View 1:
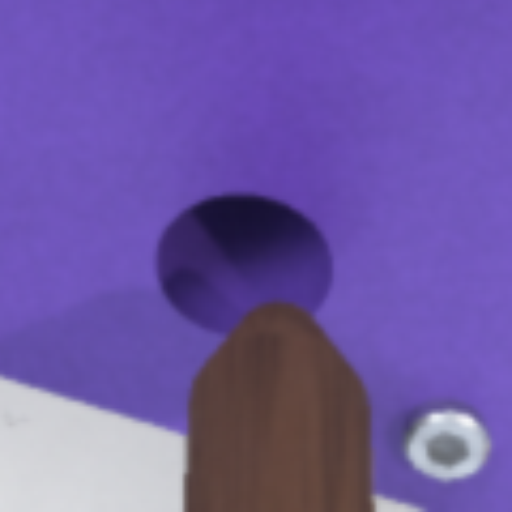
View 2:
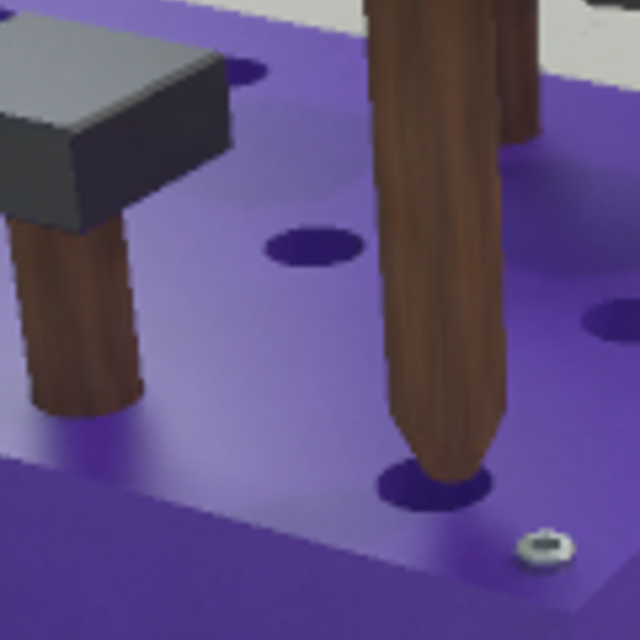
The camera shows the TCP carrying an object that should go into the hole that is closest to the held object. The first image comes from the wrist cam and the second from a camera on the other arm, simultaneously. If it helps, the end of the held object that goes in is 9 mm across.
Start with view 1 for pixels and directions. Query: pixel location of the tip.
x=279, y=334

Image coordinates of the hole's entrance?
x=244, y=267

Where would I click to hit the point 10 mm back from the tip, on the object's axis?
x=278, y=475

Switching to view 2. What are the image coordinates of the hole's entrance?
x=434, y=483

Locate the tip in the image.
x=451, y=469

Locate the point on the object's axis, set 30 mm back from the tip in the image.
x=433, y=95

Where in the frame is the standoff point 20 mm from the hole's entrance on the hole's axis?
x=422, y=246

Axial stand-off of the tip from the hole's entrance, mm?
2.6 mm

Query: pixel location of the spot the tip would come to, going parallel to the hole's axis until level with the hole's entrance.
x=452, y=498

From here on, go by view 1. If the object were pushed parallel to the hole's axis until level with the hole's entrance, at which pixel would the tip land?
x=280, y=301

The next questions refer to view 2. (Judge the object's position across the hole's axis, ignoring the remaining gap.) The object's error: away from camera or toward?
Toward the camera.

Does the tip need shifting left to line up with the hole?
Yes
